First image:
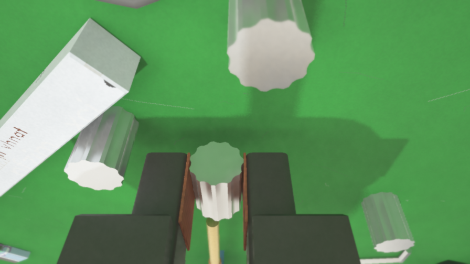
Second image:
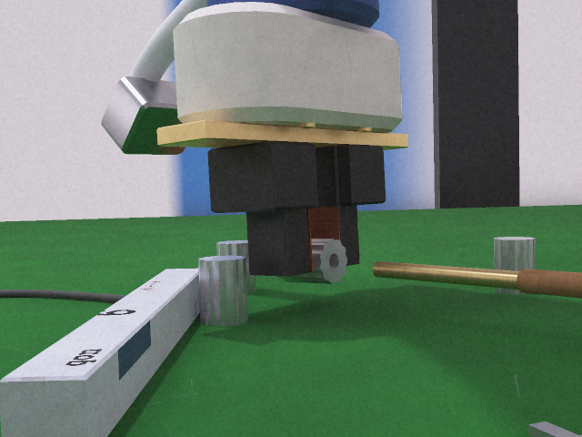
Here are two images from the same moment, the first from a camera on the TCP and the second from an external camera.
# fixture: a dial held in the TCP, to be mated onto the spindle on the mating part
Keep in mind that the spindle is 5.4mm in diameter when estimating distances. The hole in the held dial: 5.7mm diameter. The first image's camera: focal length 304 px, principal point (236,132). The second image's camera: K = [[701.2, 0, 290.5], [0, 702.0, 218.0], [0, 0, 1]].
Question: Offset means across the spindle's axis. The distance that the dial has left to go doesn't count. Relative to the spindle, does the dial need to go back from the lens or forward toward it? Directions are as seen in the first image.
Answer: Back from the lens, 1.4 mm.

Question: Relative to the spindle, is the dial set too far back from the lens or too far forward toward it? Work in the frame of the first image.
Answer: Too far forward toward the lens, 1.4 mm.

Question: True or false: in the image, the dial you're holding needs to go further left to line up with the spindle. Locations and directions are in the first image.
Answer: True

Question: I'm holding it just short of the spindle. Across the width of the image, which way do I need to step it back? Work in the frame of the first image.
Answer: To the left.

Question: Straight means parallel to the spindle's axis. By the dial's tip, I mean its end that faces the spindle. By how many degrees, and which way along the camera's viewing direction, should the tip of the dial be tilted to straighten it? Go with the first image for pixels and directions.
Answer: 2.3° away from the camera

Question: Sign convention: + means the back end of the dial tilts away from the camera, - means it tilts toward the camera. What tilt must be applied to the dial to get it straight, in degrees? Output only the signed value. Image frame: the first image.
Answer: -2.3

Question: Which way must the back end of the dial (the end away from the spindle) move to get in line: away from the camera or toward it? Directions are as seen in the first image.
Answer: Toward it

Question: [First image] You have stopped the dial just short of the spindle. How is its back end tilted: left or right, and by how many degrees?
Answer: Left, 1.8°
